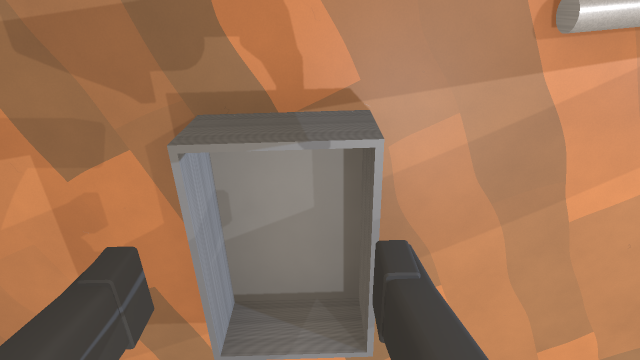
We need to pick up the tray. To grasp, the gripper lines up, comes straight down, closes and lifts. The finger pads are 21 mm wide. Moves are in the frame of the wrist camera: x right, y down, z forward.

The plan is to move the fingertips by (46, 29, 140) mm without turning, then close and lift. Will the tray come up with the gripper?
Yes.

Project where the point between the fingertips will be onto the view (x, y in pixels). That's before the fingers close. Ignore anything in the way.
(363, 265)

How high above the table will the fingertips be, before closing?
13 mm

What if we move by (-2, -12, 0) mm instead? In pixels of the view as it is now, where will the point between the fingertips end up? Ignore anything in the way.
(252, 234)

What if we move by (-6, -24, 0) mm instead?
(238, 194)

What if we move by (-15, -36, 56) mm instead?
(247, 160)

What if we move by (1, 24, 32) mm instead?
(276, 319)

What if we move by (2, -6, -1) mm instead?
(266, 254)

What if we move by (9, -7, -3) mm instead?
(291, 252)

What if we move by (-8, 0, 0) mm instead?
(232, 276)
